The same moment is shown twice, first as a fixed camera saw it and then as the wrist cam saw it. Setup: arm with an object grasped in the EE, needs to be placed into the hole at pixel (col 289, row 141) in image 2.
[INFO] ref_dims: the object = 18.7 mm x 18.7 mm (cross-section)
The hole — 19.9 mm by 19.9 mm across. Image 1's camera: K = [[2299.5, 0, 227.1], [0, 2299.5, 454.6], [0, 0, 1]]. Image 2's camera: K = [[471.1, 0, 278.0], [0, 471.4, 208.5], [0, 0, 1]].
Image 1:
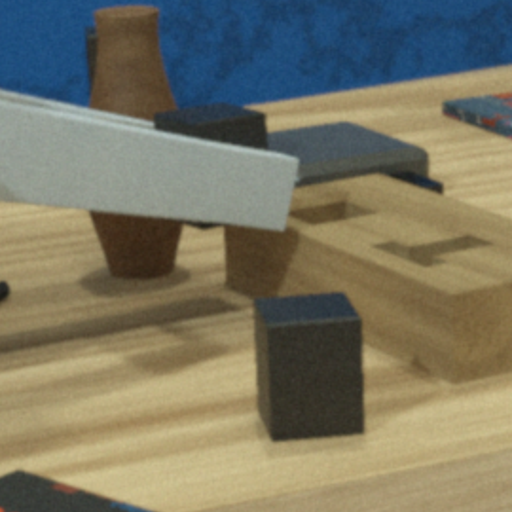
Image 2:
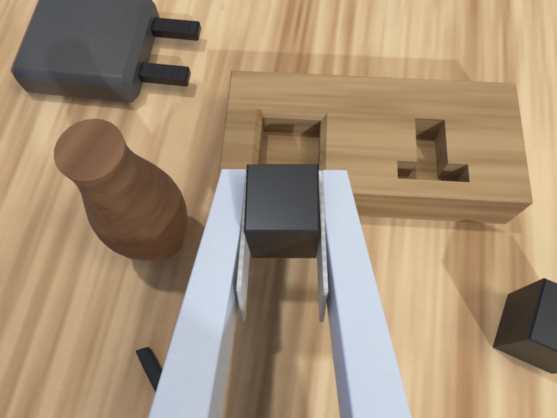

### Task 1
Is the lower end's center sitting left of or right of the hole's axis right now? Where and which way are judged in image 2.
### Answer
left

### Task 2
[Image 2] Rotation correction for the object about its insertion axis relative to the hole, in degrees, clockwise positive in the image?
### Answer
+3

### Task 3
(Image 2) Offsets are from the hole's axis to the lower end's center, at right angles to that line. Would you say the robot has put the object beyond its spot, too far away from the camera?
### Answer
No

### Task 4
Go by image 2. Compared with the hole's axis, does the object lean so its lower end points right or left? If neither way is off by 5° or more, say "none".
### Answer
none

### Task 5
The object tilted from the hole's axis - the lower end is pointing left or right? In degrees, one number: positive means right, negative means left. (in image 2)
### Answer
1
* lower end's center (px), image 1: (215, 217)
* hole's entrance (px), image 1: (330, 207)
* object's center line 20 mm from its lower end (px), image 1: (210, 131)
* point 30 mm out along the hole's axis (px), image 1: (326, 80)
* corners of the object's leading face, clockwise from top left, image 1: (163, 217), (227, 205), (268, 217), (202, 230)
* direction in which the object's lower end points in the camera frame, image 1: [0.06, 0.94, 0.33]
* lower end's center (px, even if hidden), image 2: (284, 228)
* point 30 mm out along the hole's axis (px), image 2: (291, 86)
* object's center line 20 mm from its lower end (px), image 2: (282, 203)
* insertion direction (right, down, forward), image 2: [0.01, 0.36, 0.93]
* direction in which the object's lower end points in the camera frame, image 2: [0.04, 0.37, 0.93]
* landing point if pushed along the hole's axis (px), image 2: (284, 231)
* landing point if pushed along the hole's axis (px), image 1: (215, 228)
